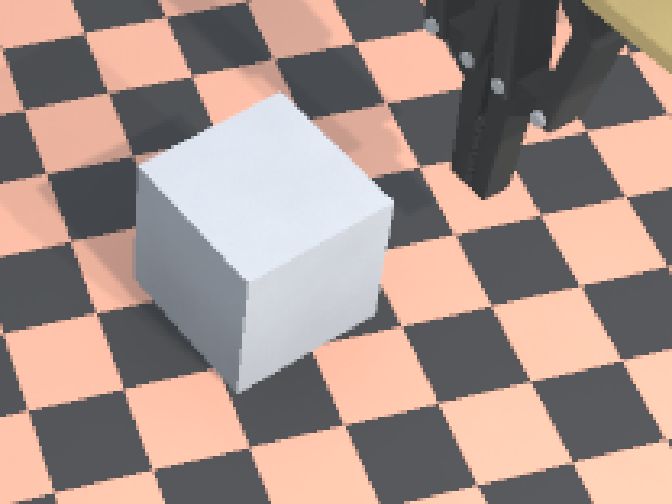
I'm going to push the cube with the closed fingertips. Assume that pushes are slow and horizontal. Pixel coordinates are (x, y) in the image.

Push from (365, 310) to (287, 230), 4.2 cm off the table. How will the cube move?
It slides along with almost no turn.
